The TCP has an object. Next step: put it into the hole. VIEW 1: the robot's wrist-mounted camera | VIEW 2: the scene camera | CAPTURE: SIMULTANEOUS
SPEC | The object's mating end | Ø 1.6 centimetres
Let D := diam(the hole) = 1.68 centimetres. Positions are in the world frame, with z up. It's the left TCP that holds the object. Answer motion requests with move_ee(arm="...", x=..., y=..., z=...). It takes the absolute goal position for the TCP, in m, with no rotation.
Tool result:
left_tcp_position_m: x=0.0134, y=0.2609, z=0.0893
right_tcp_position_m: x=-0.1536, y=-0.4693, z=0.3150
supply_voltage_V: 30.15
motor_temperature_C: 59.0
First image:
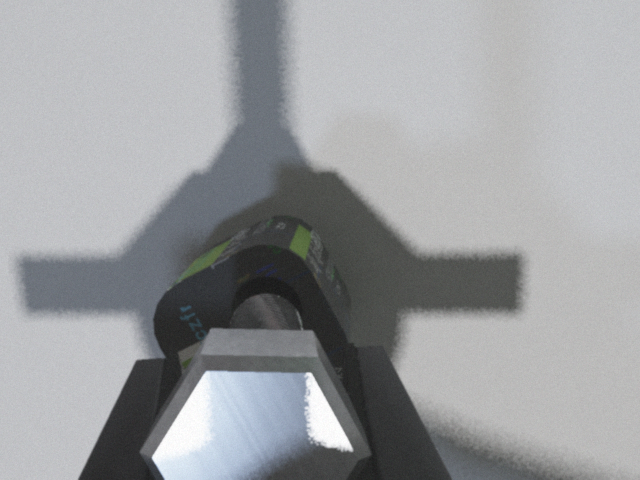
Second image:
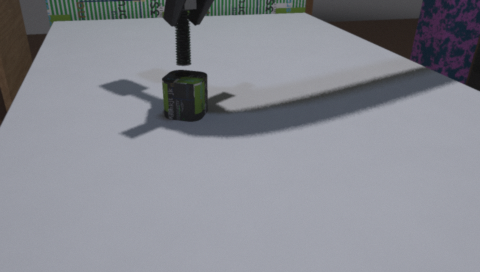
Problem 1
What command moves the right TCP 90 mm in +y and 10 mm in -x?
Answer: move_ee(arm="right", x=-0.1636, y=-0.3793, z=0.3150)
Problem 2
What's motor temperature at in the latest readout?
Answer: 59.0 C
